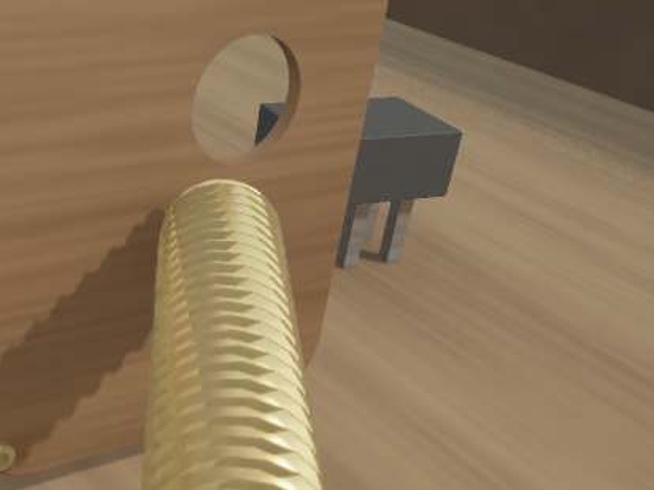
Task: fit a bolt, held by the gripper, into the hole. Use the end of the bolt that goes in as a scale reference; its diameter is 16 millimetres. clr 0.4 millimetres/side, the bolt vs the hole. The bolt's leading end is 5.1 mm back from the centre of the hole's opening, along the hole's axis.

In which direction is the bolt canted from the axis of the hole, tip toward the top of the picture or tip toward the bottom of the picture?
up

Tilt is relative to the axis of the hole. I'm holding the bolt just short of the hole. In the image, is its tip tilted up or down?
Up

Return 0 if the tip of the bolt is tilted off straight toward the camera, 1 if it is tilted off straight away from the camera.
1

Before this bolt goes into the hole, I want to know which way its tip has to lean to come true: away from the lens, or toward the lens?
Toward the lens

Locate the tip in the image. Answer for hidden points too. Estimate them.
[219, 233]

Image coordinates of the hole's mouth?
[247, 101]

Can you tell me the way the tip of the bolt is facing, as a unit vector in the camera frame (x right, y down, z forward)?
[0.04, -0.58, 0.82]

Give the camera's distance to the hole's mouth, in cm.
12.7 cm

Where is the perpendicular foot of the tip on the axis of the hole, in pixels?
[271, 114]

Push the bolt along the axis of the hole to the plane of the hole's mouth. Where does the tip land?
[198, 217]

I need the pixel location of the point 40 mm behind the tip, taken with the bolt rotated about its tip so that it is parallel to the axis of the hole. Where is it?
[436, 392]
